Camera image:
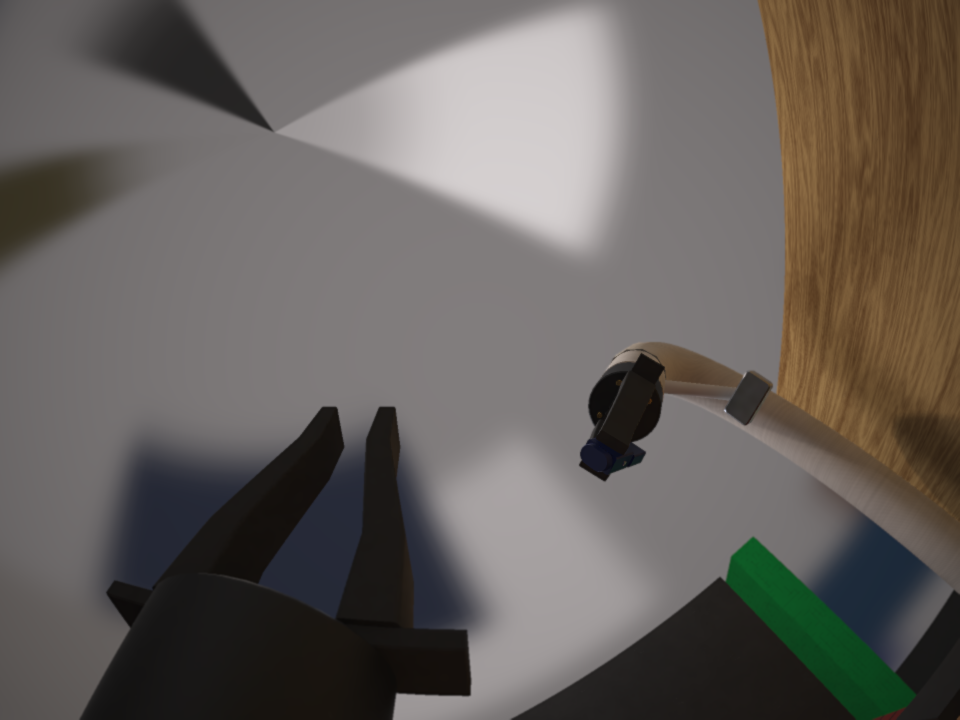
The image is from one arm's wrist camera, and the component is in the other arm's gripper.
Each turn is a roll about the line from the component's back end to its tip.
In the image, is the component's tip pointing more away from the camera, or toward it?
toward
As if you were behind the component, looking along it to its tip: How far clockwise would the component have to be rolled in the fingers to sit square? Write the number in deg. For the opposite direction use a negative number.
-6
